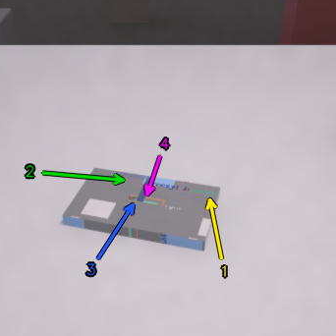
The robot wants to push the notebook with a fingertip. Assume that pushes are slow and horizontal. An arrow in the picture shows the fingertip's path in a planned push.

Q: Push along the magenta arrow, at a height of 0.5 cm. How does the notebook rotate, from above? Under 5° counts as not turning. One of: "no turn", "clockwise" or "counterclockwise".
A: no turn

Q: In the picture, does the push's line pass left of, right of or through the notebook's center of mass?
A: Through it

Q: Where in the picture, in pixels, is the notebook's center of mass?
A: (144, 205)

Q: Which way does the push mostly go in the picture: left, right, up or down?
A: down

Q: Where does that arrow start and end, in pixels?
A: From (159, 156) to (147, 194)
